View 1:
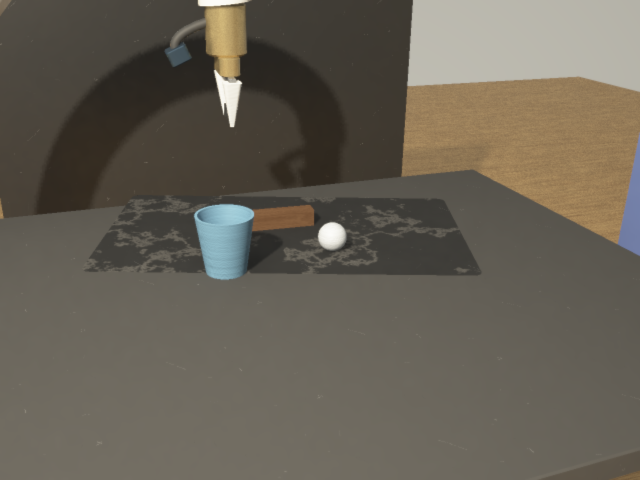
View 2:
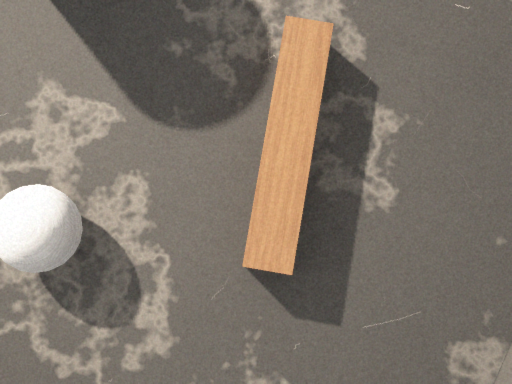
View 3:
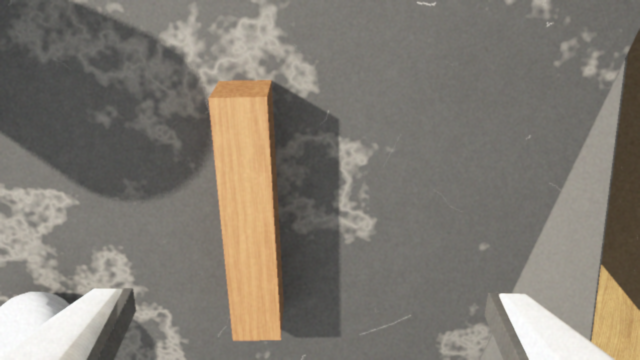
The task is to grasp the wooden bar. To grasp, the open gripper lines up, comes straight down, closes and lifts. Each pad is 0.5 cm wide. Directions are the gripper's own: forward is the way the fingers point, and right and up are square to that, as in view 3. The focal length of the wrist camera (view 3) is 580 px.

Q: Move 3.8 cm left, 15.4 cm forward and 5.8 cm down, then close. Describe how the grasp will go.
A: It's held firmly, and lifts cleanly.

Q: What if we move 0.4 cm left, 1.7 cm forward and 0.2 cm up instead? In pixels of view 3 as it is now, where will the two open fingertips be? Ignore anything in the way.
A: (138, 241) and (448, 245)

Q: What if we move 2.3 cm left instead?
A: (13, 297) and (365, 301)

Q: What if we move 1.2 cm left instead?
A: (71, 297) and (422, 302)
